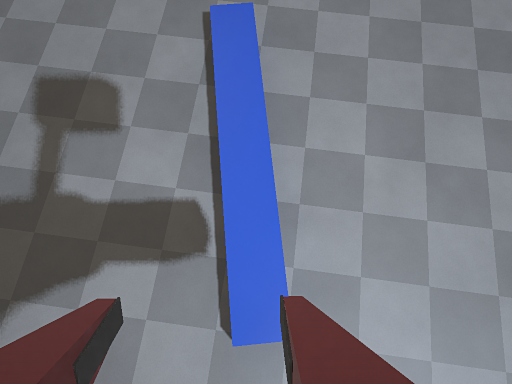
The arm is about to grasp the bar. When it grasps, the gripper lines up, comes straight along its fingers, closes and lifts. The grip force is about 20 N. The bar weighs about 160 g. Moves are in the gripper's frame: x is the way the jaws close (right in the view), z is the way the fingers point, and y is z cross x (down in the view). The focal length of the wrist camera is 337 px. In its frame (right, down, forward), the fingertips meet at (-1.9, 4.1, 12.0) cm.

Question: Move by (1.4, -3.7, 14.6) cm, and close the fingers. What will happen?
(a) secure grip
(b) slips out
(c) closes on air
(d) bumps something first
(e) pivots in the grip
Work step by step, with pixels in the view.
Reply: Open fingertips: (208, 144) and (284, 144)
Their height above the table: 0.9 cm
Way in: clear.
The fingers overlap it by 1.6 cm from their tips.
Width at the pads: 3.6 cm
Once gripped, the pads press on it about 5° from head-on.
Weight: about 160 g
Center of mass: (244, 150)
The pads can hold that.
Answer: a
